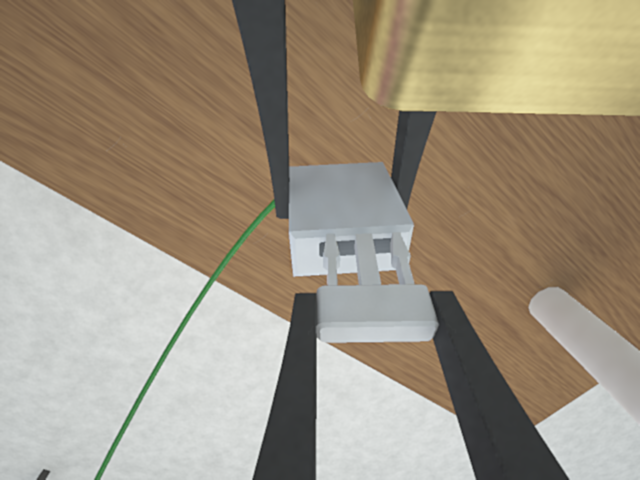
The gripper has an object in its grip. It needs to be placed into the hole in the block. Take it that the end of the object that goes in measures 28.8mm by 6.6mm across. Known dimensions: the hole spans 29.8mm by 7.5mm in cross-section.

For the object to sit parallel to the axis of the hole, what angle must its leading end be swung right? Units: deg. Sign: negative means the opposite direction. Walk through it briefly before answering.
Leading end at (362, 239)
30 mm back along its center line: (373, 310)
If it were straight, that would be at (380, 304)
The difference has a component of 8.5 px left
At about 3.5 px/mm, that's 8.5 / 3.5 = 2.4 mm
Its tail end leans asin(2.4 / 30) = 5° that way, so its leading end points right
Answer: -5

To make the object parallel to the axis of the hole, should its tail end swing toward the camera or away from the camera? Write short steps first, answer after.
Leading end at (362, 239)
30 mm back along its center line: (373, 310)
If it were straight, that would be at (380, 304)
The difference has a component of 3.7 px away from the camera
At about 2.2 px/mm, that's 3.7 / 2.2 = 1.7 mm
Its tail end leans asin(1.7 / 30) = 3° that way, so its leading end points toward the camera
Answer: toward

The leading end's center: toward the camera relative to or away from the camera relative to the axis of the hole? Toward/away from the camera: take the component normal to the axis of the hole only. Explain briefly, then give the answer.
Leading end at (362, 239), hole at (358, 247)
Gap along the axis ≈ 2.9 mm
Pushed straight in, it lands at (361, 234)
Its miss has a component of 11.5 px toward the camera
Scale that way ≈ 2.06 px/mm
Offset = 11.5 / 2.06 = 5.6 mm
Answer: toward

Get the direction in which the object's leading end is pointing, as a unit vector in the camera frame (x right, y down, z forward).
[0.00, -0.68, 0.73]

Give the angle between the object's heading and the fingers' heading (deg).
5°

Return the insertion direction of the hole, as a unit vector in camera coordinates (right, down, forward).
[-0.07, -0.62, 0.78]
